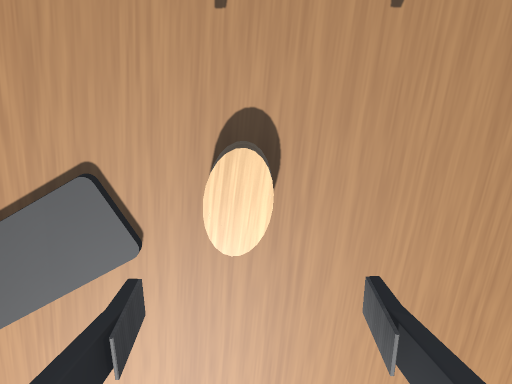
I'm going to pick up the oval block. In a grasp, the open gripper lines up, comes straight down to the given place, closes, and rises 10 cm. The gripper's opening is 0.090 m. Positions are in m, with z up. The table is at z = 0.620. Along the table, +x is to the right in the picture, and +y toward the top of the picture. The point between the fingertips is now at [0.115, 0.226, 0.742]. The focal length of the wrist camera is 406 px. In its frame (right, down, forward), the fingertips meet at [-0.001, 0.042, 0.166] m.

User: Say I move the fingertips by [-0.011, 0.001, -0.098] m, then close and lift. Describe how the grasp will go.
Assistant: The fingers miss it, and close on air.

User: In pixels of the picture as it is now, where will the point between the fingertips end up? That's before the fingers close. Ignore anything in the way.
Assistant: [236, 208]
